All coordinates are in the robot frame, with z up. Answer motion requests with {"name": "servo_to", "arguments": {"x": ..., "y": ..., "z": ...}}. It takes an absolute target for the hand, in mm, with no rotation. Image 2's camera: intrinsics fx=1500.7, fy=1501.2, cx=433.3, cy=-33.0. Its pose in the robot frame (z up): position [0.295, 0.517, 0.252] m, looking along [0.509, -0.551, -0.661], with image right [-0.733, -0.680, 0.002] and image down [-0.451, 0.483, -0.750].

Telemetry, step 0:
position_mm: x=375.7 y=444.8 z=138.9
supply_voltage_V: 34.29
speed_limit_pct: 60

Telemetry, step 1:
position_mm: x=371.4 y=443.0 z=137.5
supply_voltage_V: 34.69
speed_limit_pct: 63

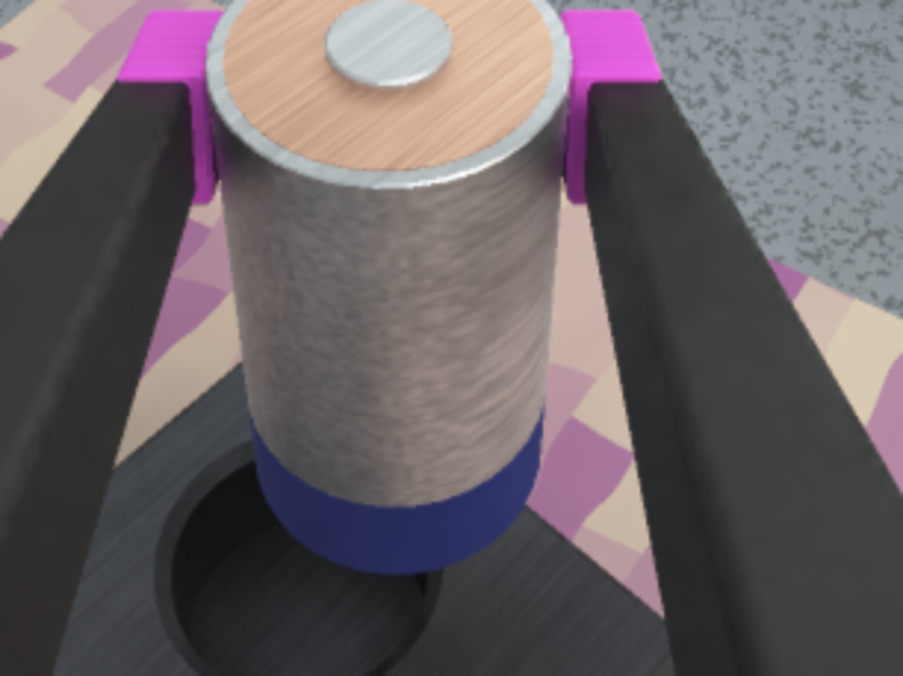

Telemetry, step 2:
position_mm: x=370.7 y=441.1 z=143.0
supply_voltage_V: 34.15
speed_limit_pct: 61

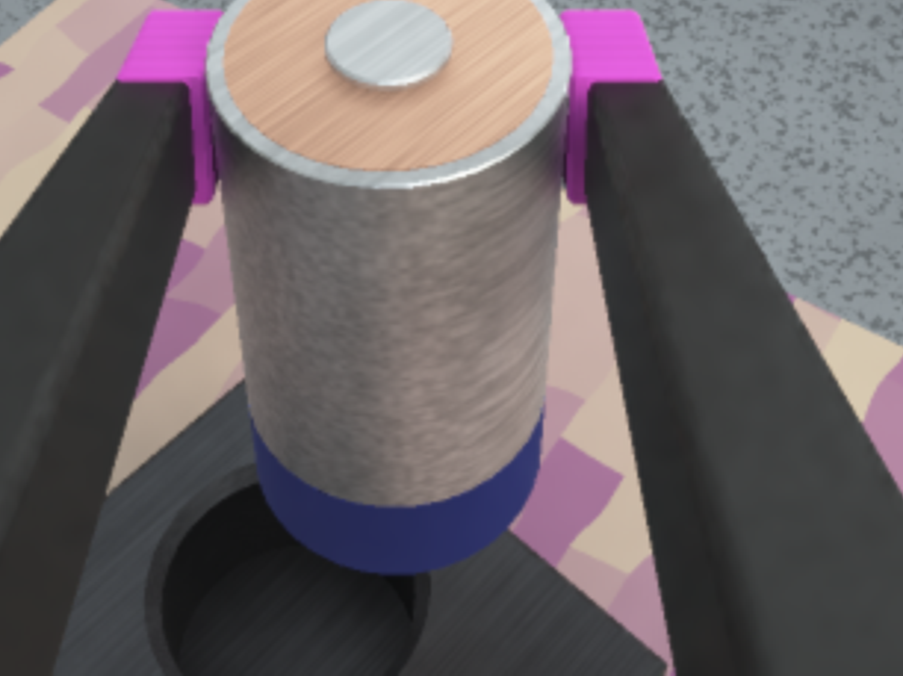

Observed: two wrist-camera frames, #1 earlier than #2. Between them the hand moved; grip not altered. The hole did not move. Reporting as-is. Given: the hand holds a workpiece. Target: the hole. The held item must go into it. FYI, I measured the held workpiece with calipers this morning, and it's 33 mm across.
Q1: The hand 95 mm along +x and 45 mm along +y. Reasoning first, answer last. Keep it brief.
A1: Now at x=370.7 y=441.1 z=143.0
Move by x=95.0 y=45.0 z=0.0
x: 370.7 + 95.0 = 465.7
y: 441.1 + 45.0 = 486.1
z: 143.0 + 0.0 = 143.0
Final answer: {"name": "servo_to", "arguments": {"x": 465.7, "y": 486.1, "z": 143.0}}
